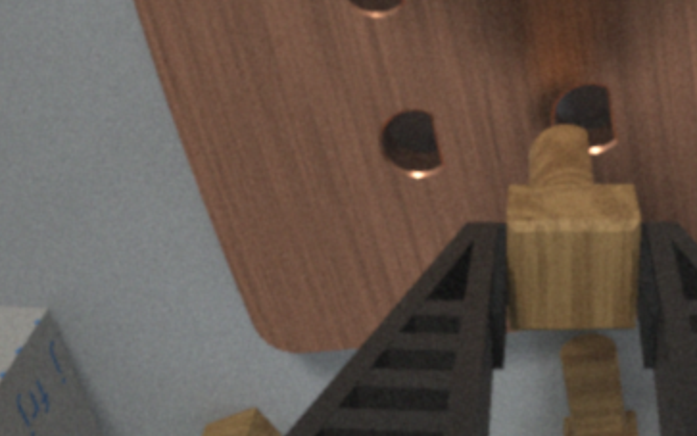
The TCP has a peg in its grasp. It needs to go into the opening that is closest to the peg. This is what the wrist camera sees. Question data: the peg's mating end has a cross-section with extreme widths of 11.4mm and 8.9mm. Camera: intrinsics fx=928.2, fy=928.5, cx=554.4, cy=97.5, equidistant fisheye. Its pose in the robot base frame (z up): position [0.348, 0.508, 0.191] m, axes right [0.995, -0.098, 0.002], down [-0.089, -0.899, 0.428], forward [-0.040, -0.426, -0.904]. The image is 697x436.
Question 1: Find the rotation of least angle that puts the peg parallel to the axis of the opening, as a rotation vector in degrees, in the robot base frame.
[4, -1, 0]
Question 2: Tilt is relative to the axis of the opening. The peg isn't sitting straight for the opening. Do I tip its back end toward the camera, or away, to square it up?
Away
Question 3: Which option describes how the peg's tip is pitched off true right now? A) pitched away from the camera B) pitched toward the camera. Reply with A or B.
A
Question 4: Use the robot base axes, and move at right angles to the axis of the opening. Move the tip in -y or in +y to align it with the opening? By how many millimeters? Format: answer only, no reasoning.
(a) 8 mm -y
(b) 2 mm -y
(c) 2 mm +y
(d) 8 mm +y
c
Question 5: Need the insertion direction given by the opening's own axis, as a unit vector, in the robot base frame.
[0.00, 0.00, -1.00]
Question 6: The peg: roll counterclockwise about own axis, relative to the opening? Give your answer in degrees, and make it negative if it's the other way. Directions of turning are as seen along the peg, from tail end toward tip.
-9
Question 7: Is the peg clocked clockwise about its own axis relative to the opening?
Yes
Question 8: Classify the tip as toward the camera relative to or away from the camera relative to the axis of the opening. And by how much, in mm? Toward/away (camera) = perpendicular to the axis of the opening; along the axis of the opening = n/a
Away, 3 mm
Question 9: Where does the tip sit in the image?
[565, 158]
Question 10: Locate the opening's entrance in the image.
[590, 118]
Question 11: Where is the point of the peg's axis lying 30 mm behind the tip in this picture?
[571, 256]
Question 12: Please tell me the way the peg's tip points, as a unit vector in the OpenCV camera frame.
[-0.02, -0.36, 0.93]
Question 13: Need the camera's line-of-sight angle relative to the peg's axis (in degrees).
25°
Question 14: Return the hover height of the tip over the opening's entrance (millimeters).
8 mm
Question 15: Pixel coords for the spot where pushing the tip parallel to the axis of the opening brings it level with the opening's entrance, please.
[564, 134]
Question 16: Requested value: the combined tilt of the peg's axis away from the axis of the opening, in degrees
5°
